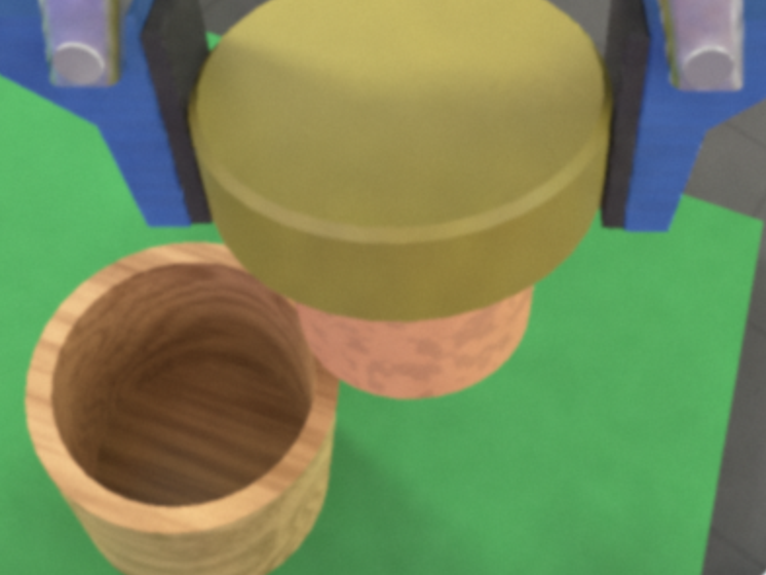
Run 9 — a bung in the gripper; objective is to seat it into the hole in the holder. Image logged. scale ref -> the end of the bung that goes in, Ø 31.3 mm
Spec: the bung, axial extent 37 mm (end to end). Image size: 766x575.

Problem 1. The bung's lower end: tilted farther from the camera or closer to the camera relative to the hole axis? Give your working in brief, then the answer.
Lower end at [415, 301]
30 mm back along its center line: [404, 127]
If it were straight, that would be at [444, 179]
The difference has a component of 57.2 px farther from the camera
At about 7.93 px/mm, that's 57.2 / 7.93 = 7.2 mm
Its top leans asin(7.2 / 30) = 14° that way, so its lower end points closer to the camera
Answer: Closer
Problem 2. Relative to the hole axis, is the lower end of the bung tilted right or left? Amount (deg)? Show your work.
Lower end at [415, 301]
30 mm back along its center line: [404, 127]
If it were straight, that would be at [444, 179]
The difference has a component of 36.9 px left
At about 9.36 px/mm, that's 36.9 / 9.36 = 3.9 mm
Its top leans asin(3.9 / 30) = 7° that way, so its lower end points right
Answer: 7° right
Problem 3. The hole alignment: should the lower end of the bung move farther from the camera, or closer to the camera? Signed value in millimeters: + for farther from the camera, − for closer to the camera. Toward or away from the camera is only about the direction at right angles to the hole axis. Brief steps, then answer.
Lower end at [415, 301], hole at [186, 377]
Gap along the axis ≈ 5.5 mm
Pushed straight in, it lands at [410, 318]
Its miss has a component of 60.0 px farther from the camera
Scale that way ≈ 7.29 px/mm
Offset = 60.0 / 7.29 = 8.2 mm
Answer: -8.2
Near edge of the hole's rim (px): [174, 507]
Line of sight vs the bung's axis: 39°
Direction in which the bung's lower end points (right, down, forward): [0.01, 0.71, 0.70]
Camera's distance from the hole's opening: 13.9 cm
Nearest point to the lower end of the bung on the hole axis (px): [183, 360]
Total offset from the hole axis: 29.4 mm
